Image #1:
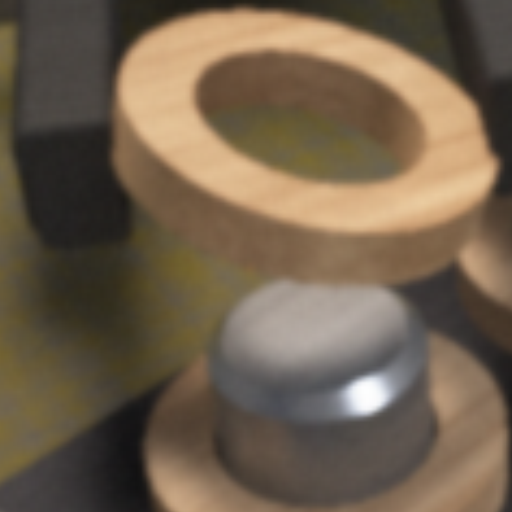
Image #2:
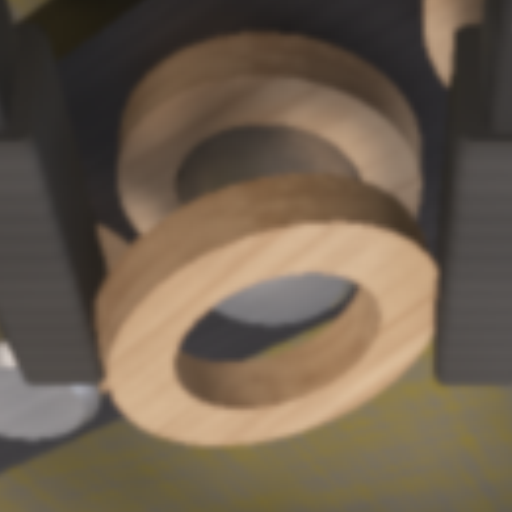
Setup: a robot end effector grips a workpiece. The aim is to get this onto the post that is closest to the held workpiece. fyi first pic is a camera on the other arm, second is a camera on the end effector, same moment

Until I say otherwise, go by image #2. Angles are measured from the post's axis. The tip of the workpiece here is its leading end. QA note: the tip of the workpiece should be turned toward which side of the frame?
Right
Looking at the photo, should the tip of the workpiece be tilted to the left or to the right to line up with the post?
To the right.
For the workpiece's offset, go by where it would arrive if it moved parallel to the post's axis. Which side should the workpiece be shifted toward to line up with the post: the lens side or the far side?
the far side
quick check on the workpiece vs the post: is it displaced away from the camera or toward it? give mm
toward the camera, 12.3 mm
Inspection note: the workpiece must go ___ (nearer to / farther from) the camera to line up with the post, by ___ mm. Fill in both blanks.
Farther from, 12.3 mm
